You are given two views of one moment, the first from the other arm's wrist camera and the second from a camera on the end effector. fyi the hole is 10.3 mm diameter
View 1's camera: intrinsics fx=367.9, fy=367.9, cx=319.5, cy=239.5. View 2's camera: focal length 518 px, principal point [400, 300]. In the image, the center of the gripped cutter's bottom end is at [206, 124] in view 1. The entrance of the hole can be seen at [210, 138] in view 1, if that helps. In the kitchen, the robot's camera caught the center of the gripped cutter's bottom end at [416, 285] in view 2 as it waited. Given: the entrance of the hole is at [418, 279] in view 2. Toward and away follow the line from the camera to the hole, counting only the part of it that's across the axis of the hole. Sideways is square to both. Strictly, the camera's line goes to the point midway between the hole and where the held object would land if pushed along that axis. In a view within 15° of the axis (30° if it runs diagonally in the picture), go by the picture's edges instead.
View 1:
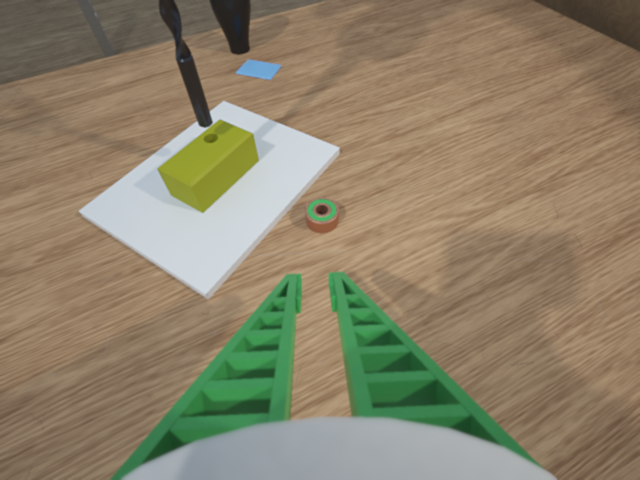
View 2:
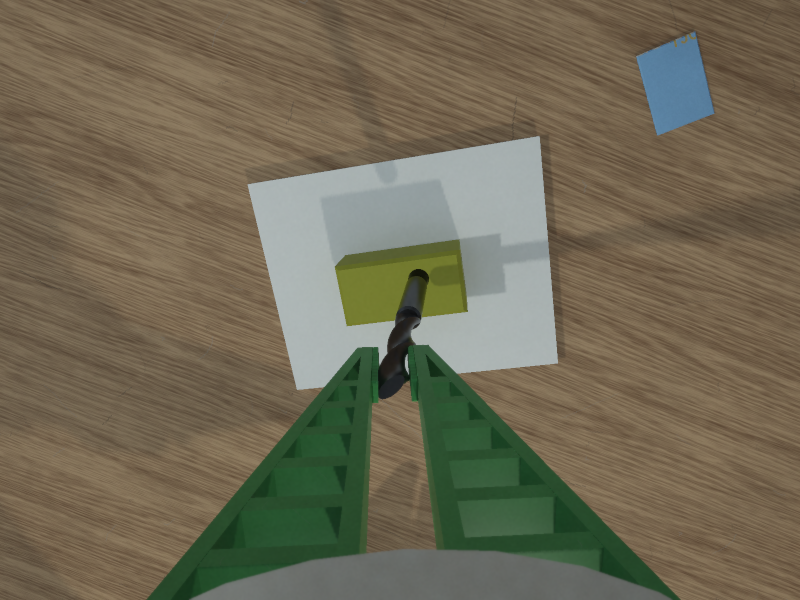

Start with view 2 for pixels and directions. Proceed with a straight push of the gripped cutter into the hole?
Yes. It's lined up and straight, so guide it straight in.
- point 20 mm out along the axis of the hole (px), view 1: [202, 113]
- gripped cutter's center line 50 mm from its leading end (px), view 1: [181, 50]
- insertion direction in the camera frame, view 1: [0.03, 0.58, 0.81]
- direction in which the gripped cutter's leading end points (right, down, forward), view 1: [0.03, 0.59, 0.81]
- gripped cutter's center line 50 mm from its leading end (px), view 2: [407, 321]
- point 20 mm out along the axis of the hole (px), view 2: [415, 290]
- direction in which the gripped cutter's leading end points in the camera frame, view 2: [0.10, -0.30, 0.95]
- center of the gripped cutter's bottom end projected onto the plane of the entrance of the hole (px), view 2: [418, 279]
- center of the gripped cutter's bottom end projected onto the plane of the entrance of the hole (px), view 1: [210, 138]
